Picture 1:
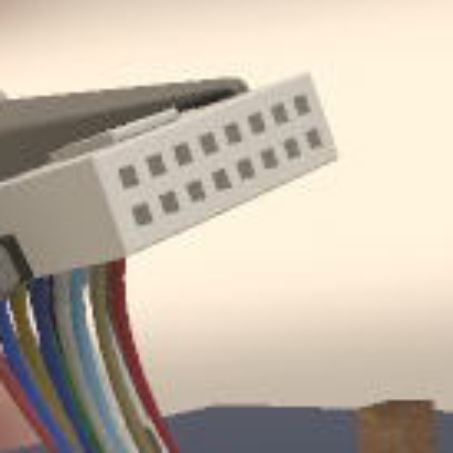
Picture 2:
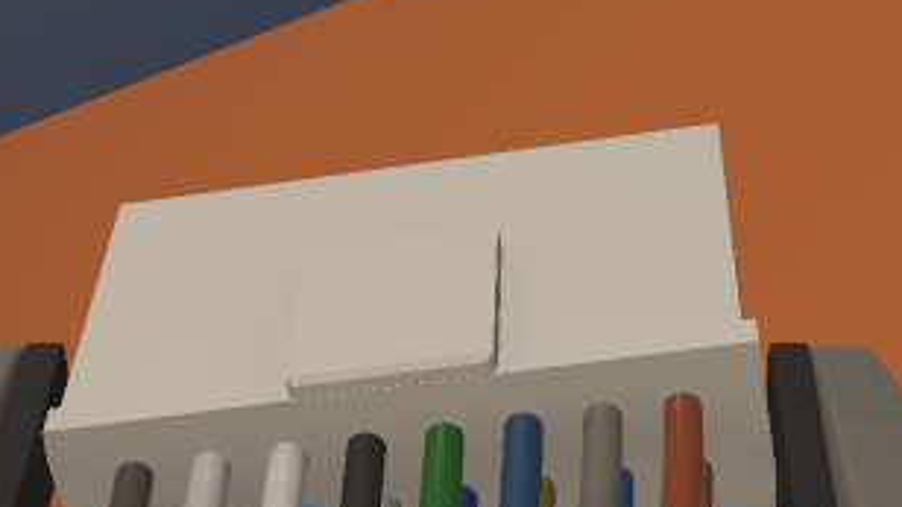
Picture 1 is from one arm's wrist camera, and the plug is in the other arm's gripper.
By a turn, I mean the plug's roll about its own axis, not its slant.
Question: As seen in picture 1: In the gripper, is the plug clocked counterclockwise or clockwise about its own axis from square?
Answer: clockwise

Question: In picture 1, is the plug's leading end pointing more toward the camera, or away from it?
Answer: toward

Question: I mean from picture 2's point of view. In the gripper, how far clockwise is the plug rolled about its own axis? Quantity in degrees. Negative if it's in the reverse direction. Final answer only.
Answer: -9
